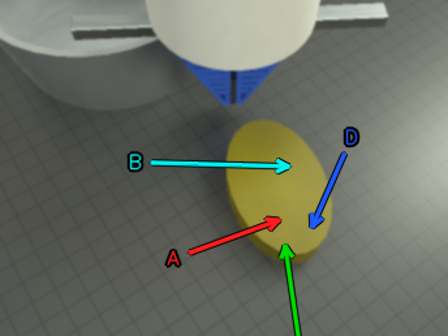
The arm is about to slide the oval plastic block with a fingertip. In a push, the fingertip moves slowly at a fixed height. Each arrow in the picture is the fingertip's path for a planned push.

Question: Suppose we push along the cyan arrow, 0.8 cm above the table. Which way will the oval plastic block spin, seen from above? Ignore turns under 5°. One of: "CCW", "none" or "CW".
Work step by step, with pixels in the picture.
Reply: The push goes from (152, 162) to (288, 166).
In the picture, it goes mostly right.
The center of mass is at (276, 188).
The push's line passes above the center of mass.
Pushing right, above the center of mass, turns it clockwise.
Answer: CW
